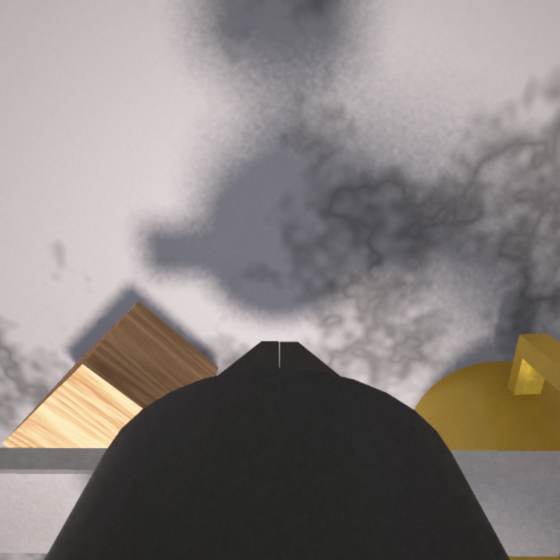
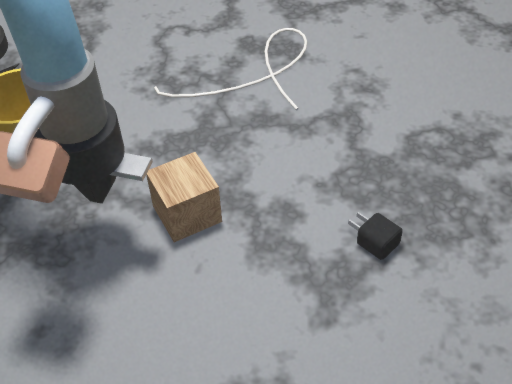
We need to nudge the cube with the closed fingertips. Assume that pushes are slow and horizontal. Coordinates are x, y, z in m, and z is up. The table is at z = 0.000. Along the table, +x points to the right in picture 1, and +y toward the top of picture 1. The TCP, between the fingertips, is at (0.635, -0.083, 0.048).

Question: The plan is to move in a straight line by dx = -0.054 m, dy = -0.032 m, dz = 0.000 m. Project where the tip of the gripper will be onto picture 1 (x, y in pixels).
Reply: (138, 420)

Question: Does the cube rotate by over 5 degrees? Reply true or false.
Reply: false
